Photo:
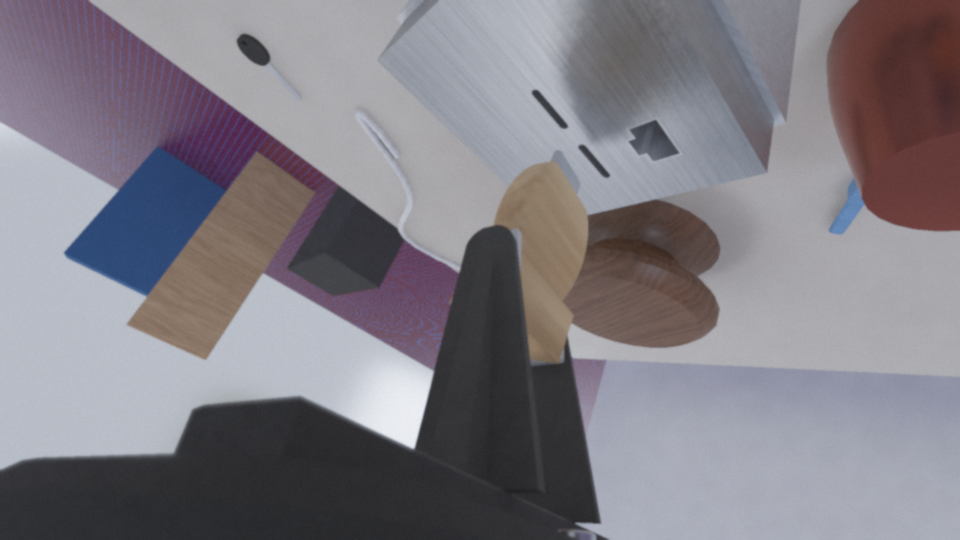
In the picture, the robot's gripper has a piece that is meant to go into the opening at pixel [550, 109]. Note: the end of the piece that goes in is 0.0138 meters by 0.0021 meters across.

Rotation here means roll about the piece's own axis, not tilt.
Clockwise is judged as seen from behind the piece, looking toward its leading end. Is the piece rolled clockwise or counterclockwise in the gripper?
Counterclockwise
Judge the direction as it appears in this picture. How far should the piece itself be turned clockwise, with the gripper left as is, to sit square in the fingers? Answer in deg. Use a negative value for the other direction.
9
